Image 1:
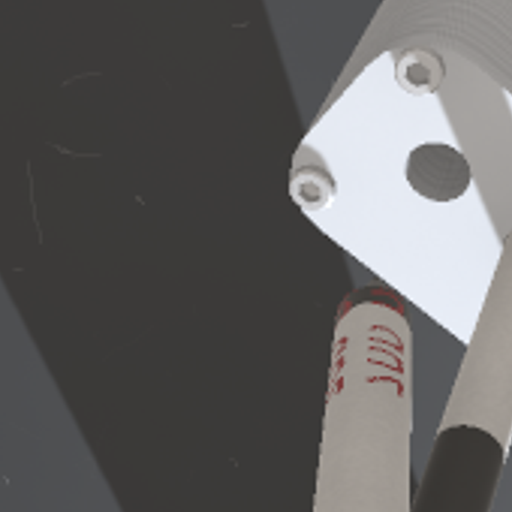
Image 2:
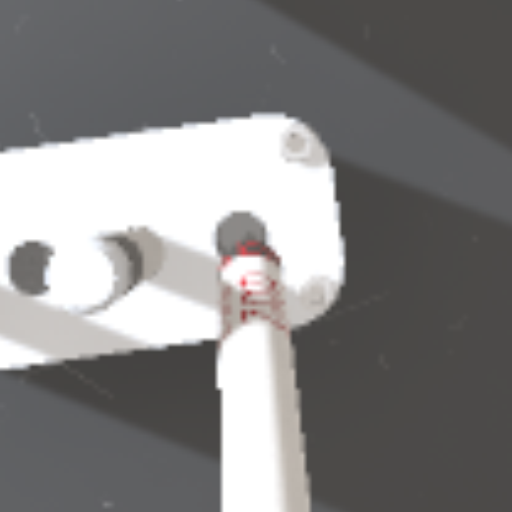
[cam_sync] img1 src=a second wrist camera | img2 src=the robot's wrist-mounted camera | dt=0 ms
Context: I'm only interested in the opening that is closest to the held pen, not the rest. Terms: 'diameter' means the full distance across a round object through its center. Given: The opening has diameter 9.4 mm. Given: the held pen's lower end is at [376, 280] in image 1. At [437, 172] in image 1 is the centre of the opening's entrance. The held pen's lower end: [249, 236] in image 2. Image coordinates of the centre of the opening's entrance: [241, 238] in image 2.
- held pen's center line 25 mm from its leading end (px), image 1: [371, 359]
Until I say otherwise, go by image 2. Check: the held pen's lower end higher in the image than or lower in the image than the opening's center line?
higher
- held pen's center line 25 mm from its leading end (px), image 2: [253, 301]
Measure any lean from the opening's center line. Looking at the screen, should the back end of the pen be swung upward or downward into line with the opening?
upward
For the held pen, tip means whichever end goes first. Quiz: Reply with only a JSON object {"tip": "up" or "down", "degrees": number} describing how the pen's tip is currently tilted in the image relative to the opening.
{"tip": "up", "degrees": 19.2}
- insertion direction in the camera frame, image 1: [0.26, -0.62, 0.74]
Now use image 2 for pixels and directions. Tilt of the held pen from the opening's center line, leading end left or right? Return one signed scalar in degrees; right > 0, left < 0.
-0.9
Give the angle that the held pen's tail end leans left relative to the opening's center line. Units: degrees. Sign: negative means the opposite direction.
-0.9
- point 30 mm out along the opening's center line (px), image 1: [384, 294]
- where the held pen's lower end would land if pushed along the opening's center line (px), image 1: [425, 169]
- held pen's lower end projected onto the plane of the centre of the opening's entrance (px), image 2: [248, 232]
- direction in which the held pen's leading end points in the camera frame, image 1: [0.03, -0.44, 0.90]
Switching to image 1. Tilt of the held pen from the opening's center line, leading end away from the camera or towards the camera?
away
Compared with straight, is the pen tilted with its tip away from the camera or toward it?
It's tilted with its tip away from the camera.
